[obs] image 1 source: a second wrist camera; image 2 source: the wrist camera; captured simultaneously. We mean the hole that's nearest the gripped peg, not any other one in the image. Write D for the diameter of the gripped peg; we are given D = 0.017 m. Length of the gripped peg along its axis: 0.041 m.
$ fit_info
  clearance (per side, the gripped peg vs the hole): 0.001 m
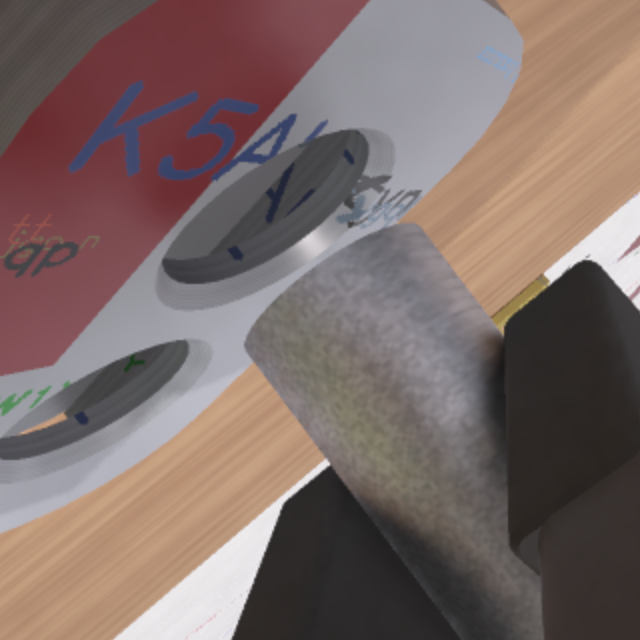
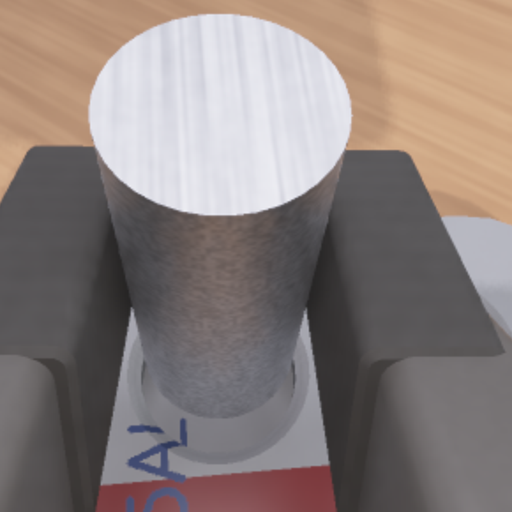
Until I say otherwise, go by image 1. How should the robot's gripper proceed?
It's lined up and straight, so guide it straight in.
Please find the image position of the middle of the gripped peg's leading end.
[336, 291]
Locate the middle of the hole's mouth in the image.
[283, 225]
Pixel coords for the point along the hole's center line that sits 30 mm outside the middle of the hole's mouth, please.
[510, 527]
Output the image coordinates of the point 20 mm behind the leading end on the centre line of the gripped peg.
[487, 491]
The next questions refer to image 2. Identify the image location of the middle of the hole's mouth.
[218, 368]
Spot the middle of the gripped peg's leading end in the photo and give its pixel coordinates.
[219, 342]
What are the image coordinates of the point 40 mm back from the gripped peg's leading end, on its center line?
[221, 118]
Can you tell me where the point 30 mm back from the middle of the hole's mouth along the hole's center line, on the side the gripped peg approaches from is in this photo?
[220, 247]
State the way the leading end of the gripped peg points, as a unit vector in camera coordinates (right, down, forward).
[-0.04, 0.57, 0.82]
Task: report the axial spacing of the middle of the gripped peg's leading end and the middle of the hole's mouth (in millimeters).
6.7 mm
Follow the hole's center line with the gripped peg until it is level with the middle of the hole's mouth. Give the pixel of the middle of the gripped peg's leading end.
[218, 363]
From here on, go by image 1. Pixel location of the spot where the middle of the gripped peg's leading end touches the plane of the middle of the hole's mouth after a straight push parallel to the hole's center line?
[287, 225]
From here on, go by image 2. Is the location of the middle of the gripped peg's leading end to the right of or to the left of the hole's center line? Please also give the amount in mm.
0.0 mm
